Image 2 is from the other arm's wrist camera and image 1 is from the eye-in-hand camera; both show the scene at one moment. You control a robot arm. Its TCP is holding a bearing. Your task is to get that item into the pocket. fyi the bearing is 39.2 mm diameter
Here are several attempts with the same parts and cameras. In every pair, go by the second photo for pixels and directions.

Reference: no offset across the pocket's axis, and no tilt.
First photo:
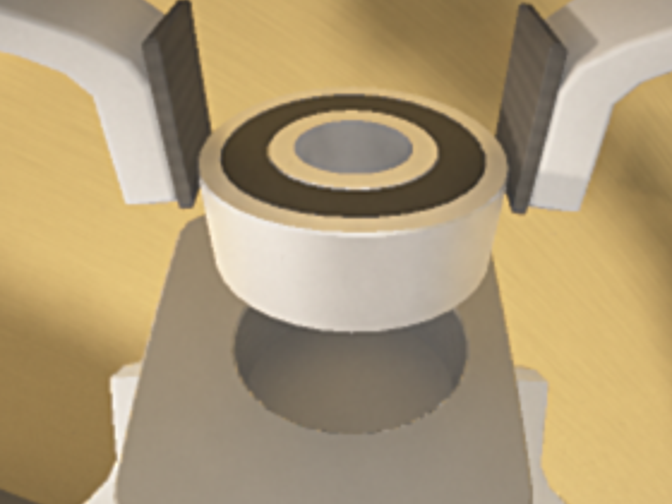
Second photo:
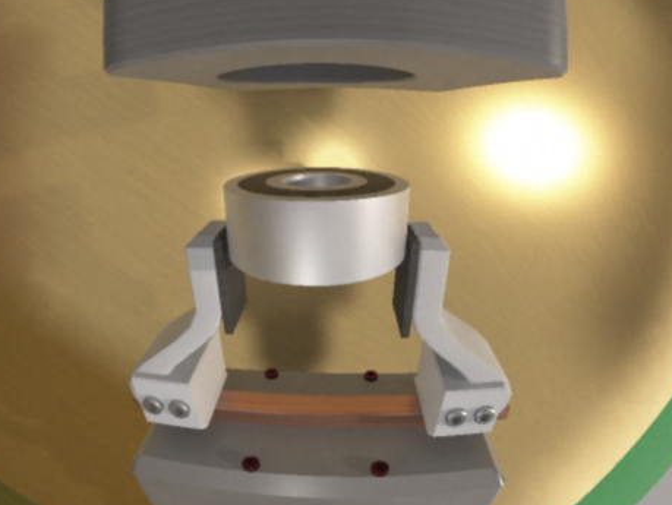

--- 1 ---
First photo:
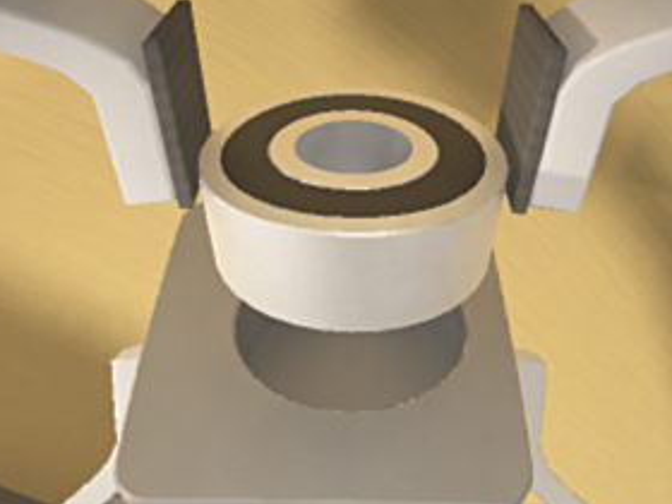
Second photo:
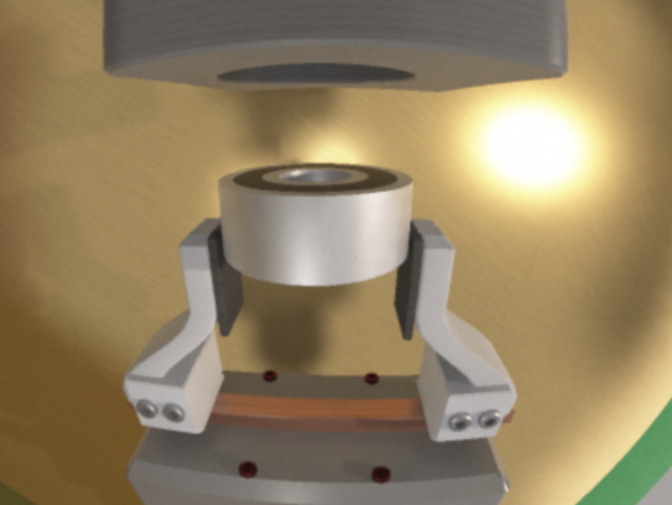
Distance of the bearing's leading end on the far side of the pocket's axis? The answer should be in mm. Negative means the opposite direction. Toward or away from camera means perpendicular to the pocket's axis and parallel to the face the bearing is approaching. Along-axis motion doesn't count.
-3.1
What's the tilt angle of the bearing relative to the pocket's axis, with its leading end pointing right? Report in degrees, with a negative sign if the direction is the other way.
0
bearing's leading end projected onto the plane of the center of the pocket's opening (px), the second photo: [314, 74]
